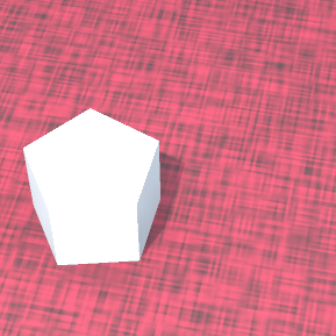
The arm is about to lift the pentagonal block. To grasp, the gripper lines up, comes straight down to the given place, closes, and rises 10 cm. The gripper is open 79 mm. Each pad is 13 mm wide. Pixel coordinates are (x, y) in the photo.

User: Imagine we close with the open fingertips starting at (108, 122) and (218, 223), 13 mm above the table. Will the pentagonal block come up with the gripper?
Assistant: No
